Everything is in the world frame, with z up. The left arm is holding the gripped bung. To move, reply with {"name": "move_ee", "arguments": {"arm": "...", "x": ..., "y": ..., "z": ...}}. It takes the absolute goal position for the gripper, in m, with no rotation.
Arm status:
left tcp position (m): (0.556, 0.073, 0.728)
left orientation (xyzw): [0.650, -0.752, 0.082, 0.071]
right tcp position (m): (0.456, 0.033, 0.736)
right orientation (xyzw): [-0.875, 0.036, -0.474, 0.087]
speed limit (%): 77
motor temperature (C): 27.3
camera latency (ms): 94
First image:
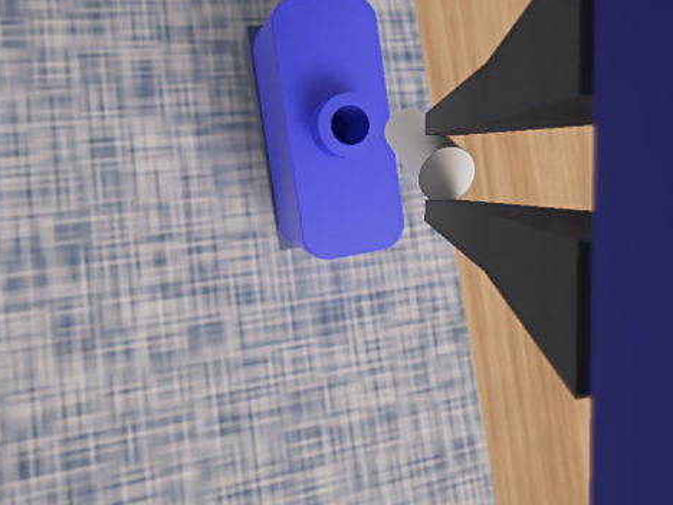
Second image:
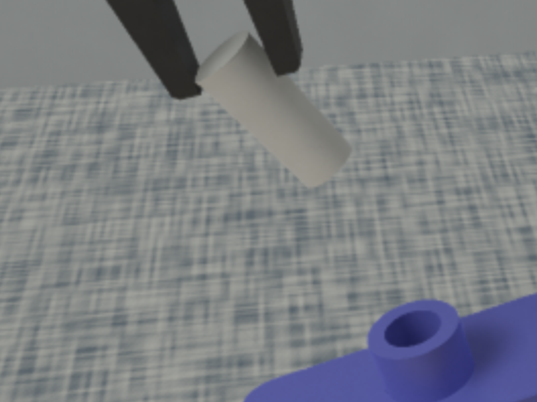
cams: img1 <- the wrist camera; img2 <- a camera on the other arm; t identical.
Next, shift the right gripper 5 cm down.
{"name": "move_ee", "arguments": {"arm": "right", "x": 0.456, "y": 0.033, "z": 0.686}}
